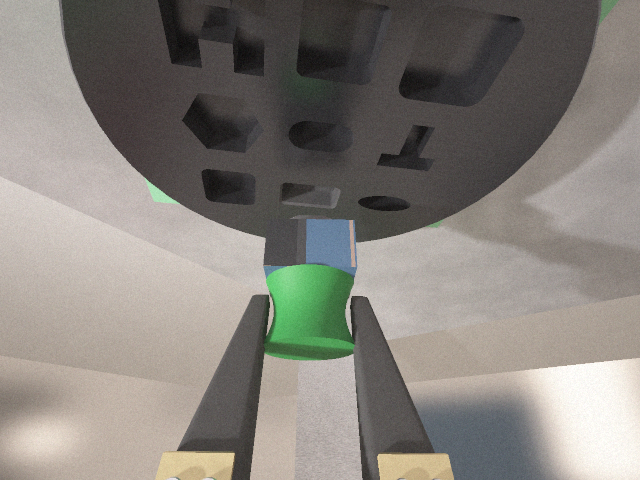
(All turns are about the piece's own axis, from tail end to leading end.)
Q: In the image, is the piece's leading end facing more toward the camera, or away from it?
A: away
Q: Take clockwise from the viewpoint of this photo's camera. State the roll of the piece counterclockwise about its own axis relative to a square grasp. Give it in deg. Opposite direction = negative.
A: 0
